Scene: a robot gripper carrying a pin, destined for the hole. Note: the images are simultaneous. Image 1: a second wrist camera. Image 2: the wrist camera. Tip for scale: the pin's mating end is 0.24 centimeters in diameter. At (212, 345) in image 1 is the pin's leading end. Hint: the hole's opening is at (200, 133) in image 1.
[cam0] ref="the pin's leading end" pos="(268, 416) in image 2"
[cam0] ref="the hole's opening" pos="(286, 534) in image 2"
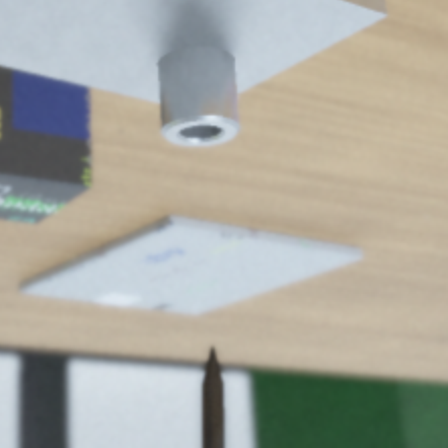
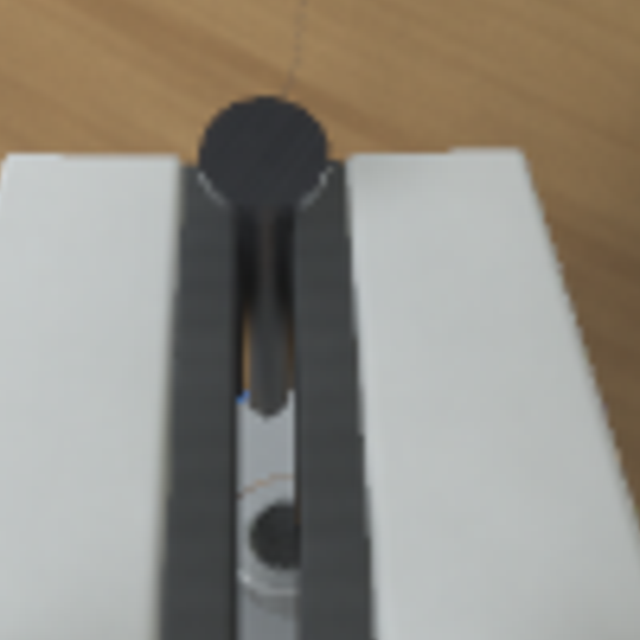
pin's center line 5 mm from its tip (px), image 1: (213, 399)
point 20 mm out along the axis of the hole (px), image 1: (213, 325)
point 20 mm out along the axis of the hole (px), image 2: (267, 460)
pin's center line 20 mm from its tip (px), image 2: (265, 274)
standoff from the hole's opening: 21.5 mm
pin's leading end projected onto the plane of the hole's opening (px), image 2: (287, 502)
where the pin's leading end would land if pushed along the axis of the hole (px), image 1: (199, 141)

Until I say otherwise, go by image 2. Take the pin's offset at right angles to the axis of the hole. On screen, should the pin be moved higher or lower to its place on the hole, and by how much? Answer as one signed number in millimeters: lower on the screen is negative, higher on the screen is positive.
-2.2 mm

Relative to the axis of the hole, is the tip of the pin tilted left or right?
left

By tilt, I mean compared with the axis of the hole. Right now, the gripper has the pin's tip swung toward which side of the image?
Left

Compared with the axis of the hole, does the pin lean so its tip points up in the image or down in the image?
down

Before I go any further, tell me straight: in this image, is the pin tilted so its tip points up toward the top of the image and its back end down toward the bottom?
No
